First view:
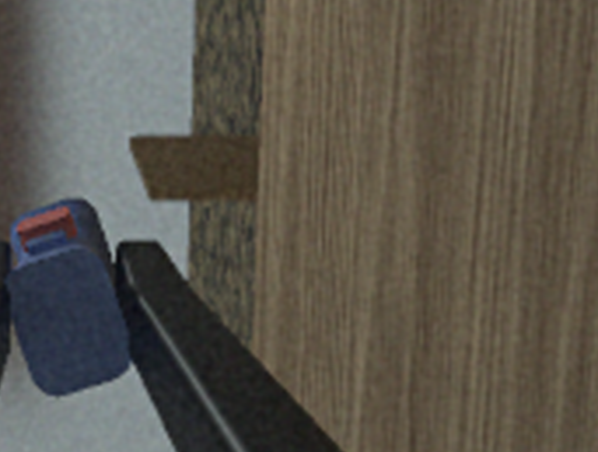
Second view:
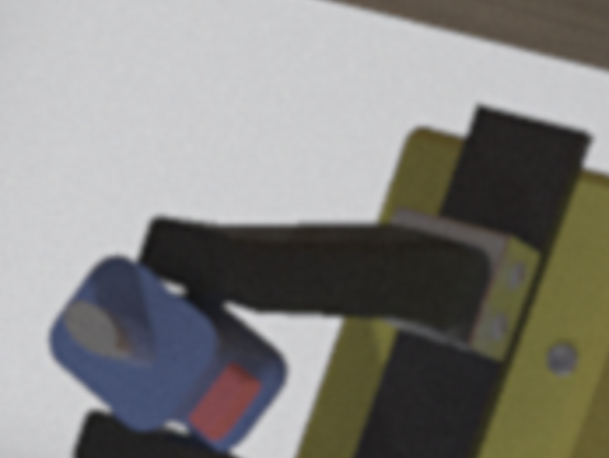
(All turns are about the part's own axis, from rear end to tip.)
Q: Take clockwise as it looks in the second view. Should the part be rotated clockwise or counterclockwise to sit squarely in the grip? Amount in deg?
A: 19 deg counterclockwise

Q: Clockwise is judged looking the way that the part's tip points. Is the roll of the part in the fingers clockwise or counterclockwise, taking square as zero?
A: Counterclockwise

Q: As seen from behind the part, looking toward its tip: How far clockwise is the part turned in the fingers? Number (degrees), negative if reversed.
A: -19

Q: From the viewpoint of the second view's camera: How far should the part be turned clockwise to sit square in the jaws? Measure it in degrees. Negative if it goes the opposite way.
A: -19
